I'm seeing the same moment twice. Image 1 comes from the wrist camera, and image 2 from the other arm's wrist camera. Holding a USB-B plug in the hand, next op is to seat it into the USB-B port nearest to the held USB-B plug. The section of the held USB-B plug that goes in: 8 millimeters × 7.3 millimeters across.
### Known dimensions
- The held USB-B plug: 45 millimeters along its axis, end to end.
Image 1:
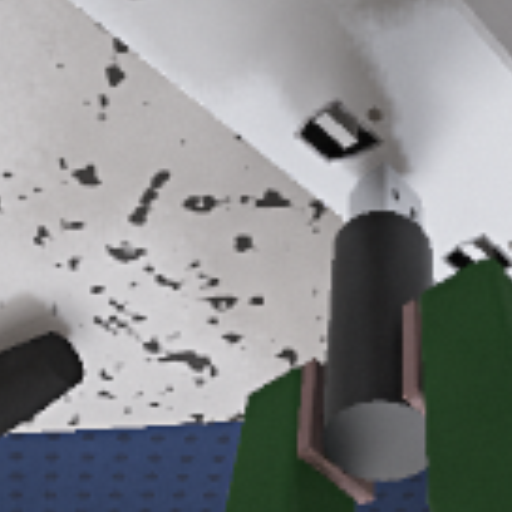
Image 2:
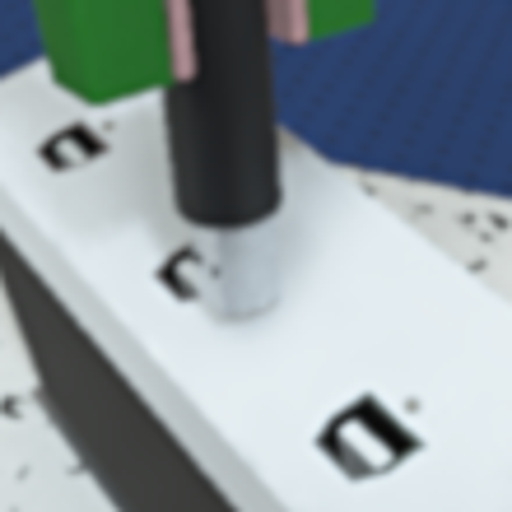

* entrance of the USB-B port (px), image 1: (335,135)
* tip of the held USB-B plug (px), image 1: (382,193)
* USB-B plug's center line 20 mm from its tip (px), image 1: (382,289)
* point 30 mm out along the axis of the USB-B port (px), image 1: (318,330)
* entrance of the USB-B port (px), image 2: (195,271)
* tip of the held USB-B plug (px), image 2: (237,296)
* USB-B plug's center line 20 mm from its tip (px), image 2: (222,142)
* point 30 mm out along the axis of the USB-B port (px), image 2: (148,81)
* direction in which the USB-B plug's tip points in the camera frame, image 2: [0.10, 0.91, 0.40]
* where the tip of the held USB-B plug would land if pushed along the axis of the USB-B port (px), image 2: (241,314)
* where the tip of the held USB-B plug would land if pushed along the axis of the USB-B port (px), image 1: (383,175)
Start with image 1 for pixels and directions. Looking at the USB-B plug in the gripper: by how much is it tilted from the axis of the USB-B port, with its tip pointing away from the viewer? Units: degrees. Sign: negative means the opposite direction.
16
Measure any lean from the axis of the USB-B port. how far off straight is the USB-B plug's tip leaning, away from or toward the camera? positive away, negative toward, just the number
+16°
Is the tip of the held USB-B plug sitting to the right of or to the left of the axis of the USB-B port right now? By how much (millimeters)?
6.8 mm right
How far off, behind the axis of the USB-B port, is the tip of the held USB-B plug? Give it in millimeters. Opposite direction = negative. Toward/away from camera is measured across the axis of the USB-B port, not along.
7.1
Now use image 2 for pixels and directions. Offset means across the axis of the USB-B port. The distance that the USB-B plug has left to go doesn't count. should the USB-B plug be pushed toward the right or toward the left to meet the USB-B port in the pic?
toward the left
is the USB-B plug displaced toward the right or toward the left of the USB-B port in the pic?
toward the right
